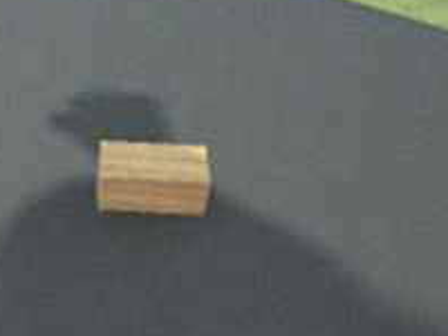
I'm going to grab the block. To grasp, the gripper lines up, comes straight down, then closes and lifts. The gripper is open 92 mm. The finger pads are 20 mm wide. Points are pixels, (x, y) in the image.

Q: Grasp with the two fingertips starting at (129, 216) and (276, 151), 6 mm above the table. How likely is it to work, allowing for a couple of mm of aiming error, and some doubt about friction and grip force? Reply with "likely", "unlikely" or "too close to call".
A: unlikely
